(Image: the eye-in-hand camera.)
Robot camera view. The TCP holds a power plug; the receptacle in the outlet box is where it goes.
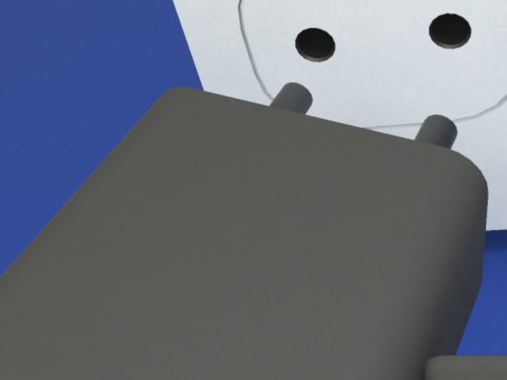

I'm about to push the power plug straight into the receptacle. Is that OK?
Not yet. Swing the power plug's rear end 14 degrees right and 4 degrees closer to the camera, pivoting on its tip. Twist it 11 degrees counterclockwise, as seen from its rear end. Then push it straight in.
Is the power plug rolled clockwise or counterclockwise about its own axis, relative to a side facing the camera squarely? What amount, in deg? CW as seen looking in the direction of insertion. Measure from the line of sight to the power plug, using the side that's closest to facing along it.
Counterclockwise, 25 degrees
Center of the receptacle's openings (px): [381, 38]
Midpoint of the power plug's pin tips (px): [368, 109]
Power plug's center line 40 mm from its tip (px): [216, 362]
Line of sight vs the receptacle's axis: 33 degrees
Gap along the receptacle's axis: 16.0 mm
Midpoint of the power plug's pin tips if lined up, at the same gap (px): [367, 107]
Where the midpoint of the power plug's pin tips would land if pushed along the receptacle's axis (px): [381, 40]
